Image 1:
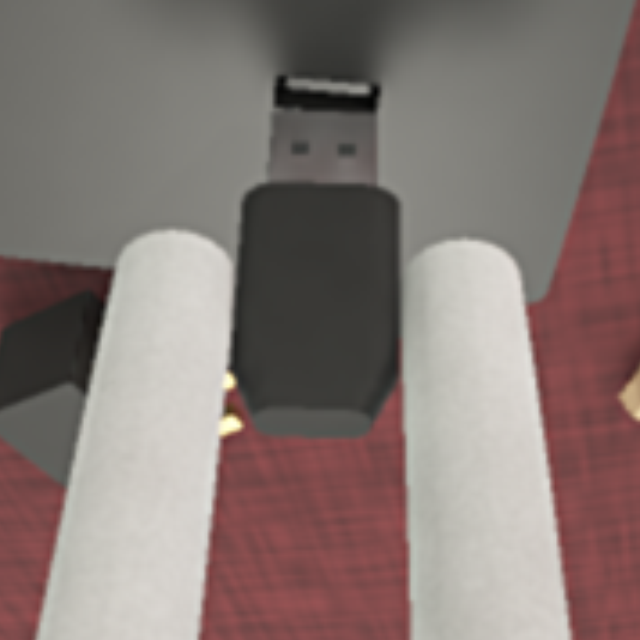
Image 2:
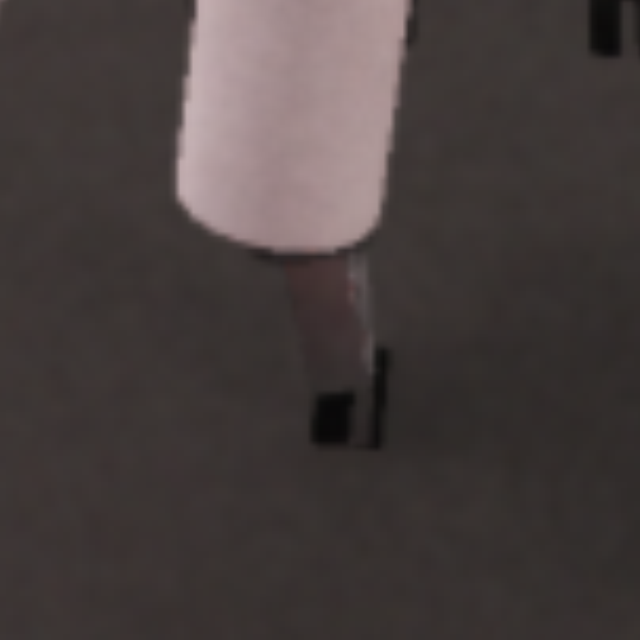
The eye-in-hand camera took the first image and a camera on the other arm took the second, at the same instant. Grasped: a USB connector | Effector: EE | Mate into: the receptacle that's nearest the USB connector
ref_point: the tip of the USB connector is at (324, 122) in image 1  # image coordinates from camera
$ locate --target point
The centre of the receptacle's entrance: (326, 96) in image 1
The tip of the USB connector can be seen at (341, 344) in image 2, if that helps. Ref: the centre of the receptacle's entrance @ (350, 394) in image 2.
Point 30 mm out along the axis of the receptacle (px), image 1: (320, 282)
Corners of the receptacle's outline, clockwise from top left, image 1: (275, 74), (382, 84), (376, 117), (271, 107)
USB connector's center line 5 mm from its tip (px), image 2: (328, 283)
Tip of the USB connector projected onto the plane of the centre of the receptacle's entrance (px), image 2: (340, 393)
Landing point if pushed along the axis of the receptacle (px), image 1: (325, 100)
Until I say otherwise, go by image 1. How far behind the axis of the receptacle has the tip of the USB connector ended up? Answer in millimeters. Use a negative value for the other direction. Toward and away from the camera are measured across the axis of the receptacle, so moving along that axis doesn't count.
0.7
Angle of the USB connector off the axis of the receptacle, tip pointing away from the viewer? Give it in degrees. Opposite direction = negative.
-11
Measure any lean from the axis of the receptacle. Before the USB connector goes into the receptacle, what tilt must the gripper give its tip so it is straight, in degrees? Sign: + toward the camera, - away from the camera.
-11°
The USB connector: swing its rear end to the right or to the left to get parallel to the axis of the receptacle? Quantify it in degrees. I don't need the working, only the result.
0°
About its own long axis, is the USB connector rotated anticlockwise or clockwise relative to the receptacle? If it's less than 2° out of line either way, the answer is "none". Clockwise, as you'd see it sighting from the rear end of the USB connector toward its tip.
Anticlockwise
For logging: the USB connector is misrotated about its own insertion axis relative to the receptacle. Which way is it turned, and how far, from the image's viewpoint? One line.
counterclockwise 5 degrees
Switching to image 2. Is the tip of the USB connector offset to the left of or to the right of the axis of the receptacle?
Left
